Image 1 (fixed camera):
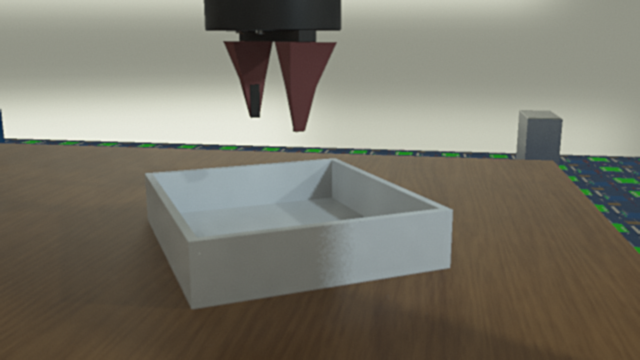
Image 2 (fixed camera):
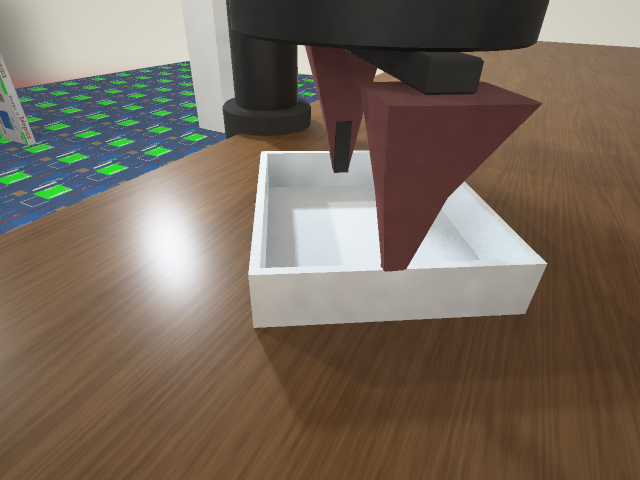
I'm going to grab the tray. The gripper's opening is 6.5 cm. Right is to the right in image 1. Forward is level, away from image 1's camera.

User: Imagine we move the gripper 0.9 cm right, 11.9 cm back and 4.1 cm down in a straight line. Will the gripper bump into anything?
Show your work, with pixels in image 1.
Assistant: Path of the gripper's tip: [275, 124] to [278, 259]
Height above the table: 5.1 cm to 1.0 cm
After 9.5 cm, a finger hits the tray at [302, 225].
Answer: Yes.
